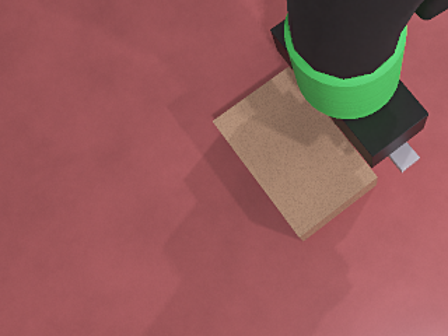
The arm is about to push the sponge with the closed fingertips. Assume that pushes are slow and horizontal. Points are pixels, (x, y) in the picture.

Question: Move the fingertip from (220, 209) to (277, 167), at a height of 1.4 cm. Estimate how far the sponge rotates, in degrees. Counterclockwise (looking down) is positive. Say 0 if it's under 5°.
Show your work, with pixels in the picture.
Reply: In the picture, it goes mostly right.
The center of mass is at (296, 153).
The push's line passes through the center of mass.
Pushing right, through the center of mass, slides it with almost no turn.
Answer: 0
